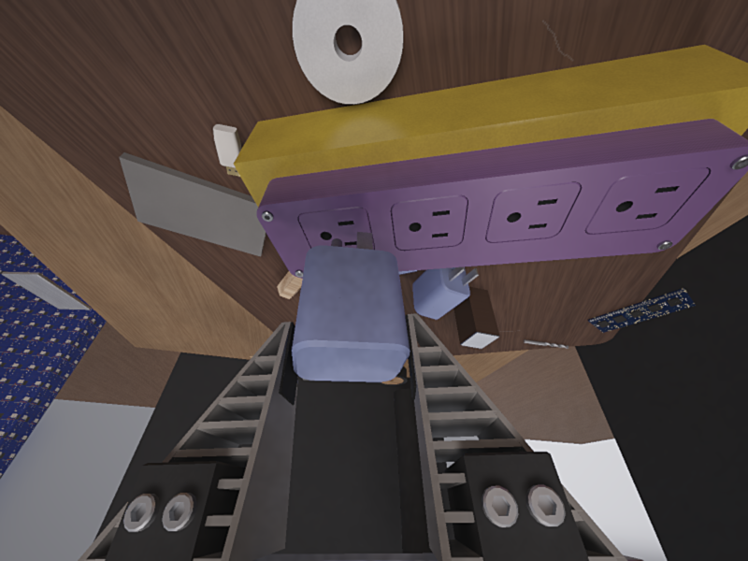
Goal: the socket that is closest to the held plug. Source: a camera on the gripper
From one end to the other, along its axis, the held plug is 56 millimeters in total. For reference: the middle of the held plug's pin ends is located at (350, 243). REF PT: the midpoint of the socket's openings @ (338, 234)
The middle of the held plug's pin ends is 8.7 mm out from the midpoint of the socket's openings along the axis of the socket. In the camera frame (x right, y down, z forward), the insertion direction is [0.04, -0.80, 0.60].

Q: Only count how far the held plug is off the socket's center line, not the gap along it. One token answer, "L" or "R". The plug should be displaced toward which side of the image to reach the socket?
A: L
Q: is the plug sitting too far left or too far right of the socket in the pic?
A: too far right
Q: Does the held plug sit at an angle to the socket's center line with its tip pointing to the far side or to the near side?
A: Far side
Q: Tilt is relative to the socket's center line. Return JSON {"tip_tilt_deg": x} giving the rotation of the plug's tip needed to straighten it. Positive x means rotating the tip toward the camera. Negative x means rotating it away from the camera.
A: {"tip_tilt_deg": 4}
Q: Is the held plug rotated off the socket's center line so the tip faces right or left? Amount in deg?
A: 4 deg left
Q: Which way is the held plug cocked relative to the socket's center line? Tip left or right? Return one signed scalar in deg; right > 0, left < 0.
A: -4
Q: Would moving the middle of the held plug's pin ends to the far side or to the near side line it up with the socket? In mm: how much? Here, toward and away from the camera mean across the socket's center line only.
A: 4.5 mm to the far side
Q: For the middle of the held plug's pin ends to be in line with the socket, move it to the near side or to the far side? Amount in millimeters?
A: 4.5 mm to the far side
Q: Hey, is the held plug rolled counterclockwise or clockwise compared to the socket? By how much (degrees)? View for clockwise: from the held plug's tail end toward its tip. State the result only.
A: 18 deg clockwise
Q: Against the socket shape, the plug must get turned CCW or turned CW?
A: CCW
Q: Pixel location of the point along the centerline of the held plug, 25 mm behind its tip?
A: (350, 287)
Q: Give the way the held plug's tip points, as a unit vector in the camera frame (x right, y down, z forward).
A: [-0.03, -0.76, 0.65]
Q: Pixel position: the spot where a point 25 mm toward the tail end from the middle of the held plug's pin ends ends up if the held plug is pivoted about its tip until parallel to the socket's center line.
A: (345, 289)
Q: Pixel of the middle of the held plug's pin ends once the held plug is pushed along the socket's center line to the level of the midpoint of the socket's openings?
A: (351, 229)
